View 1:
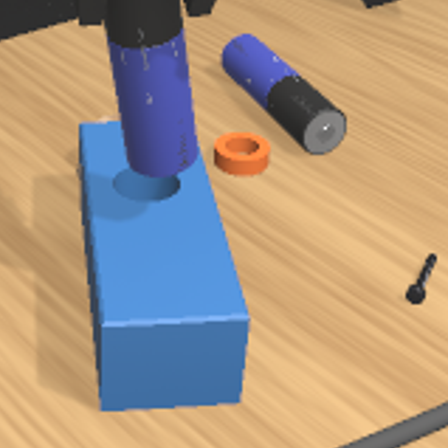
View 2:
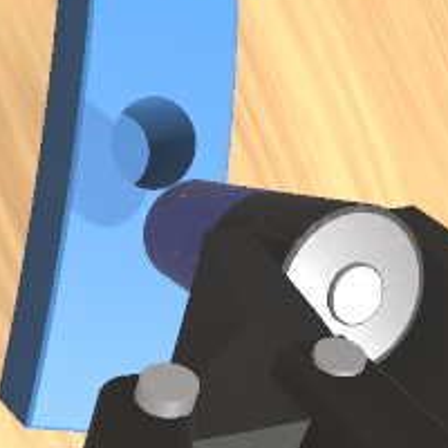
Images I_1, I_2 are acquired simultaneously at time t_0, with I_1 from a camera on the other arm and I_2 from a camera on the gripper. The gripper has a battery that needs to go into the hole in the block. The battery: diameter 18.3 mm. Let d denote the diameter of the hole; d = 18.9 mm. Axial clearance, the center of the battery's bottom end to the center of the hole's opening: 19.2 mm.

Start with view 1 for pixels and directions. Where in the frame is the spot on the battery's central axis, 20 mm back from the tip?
x=153, y=91

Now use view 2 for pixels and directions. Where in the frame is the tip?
x=192, y=230

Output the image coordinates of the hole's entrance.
x=154, y=143

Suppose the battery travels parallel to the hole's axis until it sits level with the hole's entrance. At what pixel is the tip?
x=151, y=229

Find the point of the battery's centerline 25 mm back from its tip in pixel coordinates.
x=235, y=248

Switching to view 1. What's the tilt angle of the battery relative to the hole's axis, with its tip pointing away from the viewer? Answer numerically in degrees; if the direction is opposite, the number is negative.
7.0

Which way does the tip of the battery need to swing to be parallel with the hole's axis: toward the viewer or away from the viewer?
toward

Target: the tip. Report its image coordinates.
x=162, y=155

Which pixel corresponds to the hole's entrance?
x=146, y=183

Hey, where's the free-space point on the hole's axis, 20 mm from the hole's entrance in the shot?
x=148, y=120

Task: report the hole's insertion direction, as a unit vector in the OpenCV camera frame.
[0.00, 0.91, 0.42]

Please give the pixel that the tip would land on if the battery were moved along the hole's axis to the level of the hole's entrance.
x=160, y=217

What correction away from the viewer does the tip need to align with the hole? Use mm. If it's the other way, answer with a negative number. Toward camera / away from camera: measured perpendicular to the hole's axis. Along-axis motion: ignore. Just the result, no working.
16.8

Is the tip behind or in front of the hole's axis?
in front

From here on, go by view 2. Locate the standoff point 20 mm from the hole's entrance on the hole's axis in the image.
x=196, y=133

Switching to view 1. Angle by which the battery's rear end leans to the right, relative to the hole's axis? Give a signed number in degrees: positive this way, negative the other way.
-8.0

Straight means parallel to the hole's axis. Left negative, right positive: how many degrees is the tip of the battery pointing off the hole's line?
8.0°
